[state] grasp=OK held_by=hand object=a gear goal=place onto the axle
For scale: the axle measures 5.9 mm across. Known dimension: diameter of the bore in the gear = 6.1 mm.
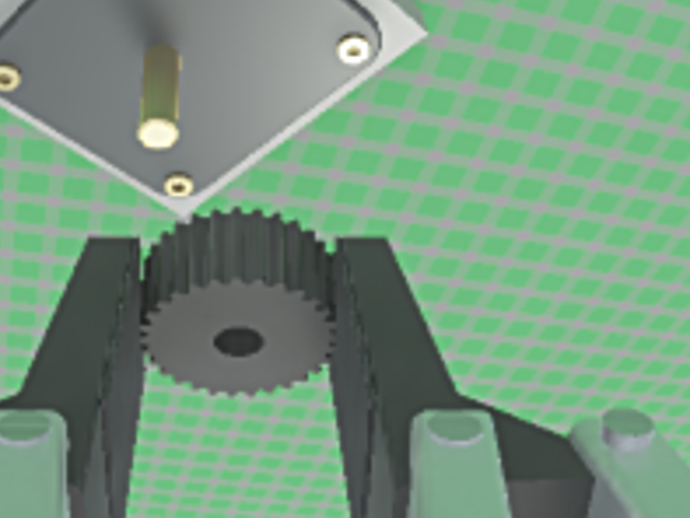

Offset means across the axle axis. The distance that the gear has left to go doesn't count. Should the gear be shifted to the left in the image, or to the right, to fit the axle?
It should be shifted to the left.

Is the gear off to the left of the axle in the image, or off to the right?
It's off to the right.

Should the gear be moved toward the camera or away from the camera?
away from the camera
